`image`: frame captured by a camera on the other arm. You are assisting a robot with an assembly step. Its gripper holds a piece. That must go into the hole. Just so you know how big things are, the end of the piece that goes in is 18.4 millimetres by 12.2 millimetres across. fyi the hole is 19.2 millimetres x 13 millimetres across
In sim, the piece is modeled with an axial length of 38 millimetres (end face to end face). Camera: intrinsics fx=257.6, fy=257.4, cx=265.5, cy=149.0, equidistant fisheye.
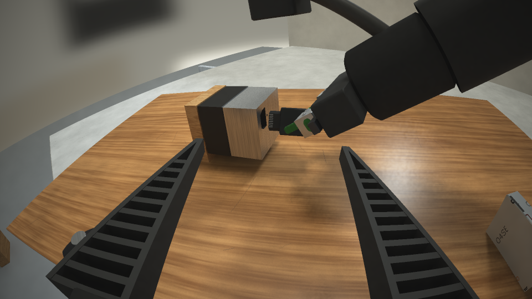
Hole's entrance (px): [263, 119]
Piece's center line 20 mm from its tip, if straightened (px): [290, 122]
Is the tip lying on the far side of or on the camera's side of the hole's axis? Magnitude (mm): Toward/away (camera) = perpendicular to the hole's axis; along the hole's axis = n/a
Hard to tell from this view: probably between 3.0 mm to the camera's side and 9.0 mm to the far side. A closer look or another angle would help.
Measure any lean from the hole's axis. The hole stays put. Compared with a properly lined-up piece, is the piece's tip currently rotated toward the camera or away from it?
The tip is rotated 9° toward the camera.
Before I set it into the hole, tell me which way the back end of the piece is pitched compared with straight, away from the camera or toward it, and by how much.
Away from the camera by 9°
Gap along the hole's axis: 5.7 mm
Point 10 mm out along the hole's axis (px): [273, 119]
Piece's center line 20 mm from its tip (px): [291, 121]
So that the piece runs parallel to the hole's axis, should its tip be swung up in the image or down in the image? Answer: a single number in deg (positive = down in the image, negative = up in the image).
-1
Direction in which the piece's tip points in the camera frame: [-0.98, -0.07, 0.19]
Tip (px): [269, 120]
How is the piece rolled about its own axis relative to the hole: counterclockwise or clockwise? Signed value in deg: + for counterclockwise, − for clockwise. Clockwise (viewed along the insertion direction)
-26
